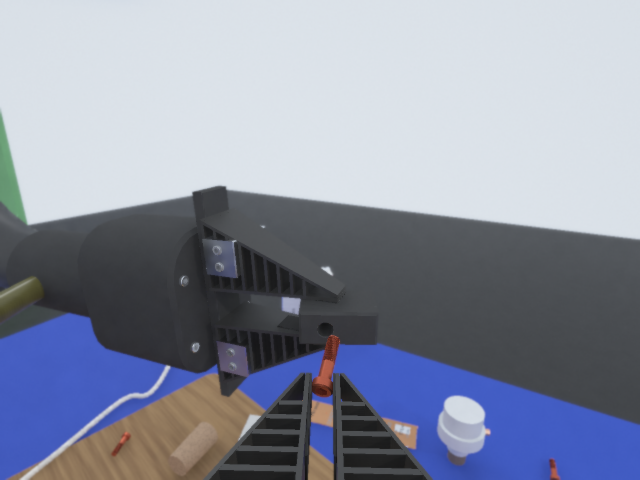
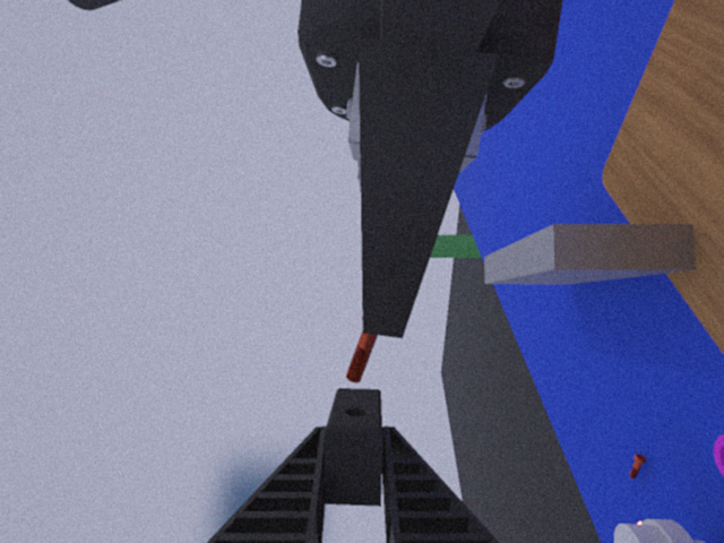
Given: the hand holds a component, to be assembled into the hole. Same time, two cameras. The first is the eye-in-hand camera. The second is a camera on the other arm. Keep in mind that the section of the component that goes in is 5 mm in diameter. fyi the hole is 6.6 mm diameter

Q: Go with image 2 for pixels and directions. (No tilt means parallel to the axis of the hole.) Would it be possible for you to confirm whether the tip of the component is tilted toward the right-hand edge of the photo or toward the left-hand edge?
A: It is tilted toward the left-hand edge.
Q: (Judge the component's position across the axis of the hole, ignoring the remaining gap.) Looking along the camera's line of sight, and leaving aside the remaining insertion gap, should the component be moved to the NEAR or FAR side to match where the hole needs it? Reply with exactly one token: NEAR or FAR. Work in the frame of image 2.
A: NEAR
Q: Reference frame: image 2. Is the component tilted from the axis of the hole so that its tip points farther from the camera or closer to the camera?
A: farther
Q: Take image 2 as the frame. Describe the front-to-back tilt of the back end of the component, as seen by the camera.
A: Leaning toward the camera
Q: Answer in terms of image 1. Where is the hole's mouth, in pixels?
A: (325, 330)
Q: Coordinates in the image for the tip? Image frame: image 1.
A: (334, 339)
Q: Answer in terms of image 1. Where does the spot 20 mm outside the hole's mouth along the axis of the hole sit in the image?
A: (324, 359)
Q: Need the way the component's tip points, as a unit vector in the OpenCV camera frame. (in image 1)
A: [0.23, -0.59, 0.78]
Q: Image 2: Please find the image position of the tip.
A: (353, 378)
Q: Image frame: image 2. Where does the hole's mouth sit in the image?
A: (356, 411)
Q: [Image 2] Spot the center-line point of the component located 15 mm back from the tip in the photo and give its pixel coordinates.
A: (369, 335)
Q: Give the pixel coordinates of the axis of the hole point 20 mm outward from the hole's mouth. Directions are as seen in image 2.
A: (357, 344)
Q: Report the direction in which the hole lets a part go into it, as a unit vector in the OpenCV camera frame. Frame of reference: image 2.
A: [-0.02, 1.00, 0.06]
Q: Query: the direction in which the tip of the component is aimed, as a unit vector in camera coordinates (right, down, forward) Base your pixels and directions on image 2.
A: [-0.32, 0.91, 0.26]
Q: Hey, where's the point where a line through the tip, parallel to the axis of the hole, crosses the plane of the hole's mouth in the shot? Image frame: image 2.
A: (352, 407)
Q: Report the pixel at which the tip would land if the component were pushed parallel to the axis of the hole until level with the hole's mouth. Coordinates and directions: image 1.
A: (333, 327)
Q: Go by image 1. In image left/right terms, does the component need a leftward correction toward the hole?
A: Yes
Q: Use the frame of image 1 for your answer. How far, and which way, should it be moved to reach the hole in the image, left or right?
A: 3.4 mm left
